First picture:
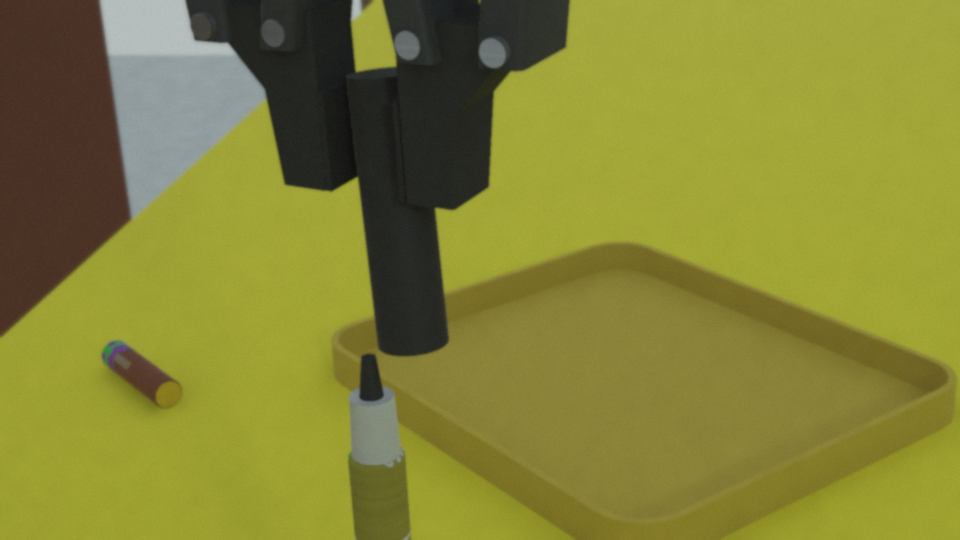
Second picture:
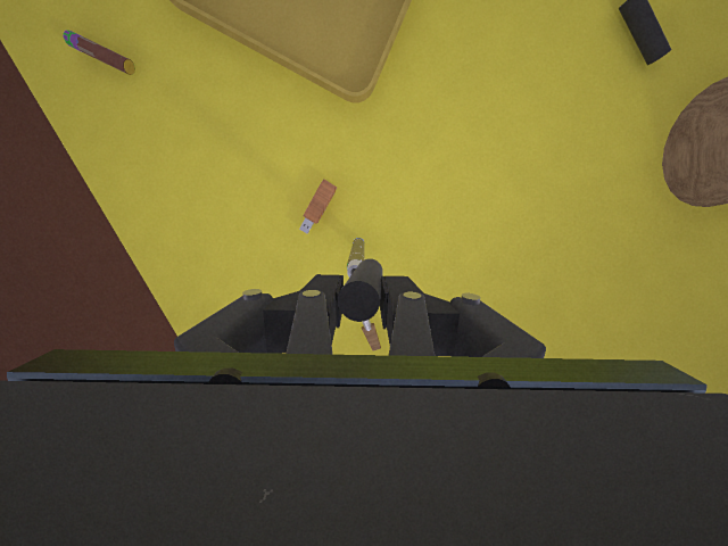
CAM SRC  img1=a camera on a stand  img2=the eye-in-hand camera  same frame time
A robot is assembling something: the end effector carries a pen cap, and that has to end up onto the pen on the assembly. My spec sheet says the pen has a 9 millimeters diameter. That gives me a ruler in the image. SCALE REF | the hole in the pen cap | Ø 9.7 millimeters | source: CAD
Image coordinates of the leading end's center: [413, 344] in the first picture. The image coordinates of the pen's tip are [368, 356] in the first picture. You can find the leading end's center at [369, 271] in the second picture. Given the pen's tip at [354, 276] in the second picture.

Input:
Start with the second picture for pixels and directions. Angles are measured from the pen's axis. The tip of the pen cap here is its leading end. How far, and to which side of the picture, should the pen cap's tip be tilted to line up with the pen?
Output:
5° to the left
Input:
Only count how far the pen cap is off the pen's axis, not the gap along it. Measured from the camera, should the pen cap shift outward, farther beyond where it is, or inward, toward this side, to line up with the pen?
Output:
Outward
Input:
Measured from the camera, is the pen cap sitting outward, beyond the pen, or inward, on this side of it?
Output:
Inward
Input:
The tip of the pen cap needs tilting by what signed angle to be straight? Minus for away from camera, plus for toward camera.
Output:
+4°
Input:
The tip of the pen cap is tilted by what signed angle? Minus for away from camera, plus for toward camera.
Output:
-4°
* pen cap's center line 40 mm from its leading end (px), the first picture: [388, 122]
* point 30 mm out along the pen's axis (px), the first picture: [355, 197]
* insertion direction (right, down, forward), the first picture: [0.04, 0.93, 0.38]
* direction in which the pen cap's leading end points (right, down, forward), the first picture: [0.09, 0.96, 0.27]
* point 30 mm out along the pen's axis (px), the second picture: [351, 297]
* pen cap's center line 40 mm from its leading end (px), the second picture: [361, 293]
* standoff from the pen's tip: 2 mm
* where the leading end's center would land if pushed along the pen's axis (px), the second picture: [369, 270]
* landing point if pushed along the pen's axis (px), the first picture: [414, 357]
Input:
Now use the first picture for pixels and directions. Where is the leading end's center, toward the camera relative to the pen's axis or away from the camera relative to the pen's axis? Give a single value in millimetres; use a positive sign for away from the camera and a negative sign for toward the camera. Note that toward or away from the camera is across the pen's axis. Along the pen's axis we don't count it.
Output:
-2
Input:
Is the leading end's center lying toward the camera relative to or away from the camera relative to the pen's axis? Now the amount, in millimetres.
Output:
toward, 2 mm
